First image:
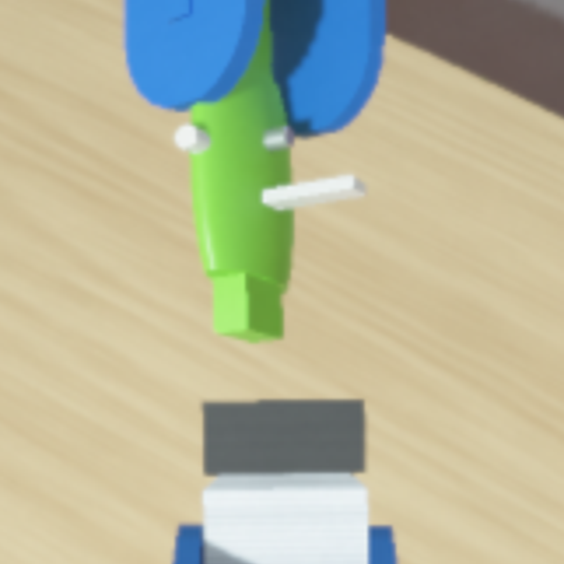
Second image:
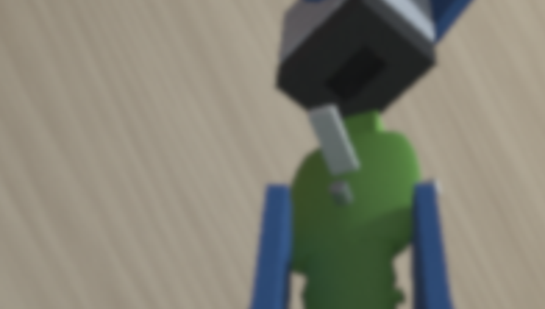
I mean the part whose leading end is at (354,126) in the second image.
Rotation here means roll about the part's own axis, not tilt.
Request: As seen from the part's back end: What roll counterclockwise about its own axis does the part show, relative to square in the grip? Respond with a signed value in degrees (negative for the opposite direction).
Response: +18
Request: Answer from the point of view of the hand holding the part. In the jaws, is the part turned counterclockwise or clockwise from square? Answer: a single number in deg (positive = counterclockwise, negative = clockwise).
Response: +18
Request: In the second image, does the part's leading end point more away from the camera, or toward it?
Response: away
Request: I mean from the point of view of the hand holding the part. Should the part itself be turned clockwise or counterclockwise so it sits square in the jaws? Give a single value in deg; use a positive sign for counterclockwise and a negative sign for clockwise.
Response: -18
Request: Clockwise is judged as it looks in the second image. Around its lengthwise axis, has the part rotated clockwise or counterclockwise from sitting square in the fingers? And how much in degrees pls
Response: counterclockwise, 18°
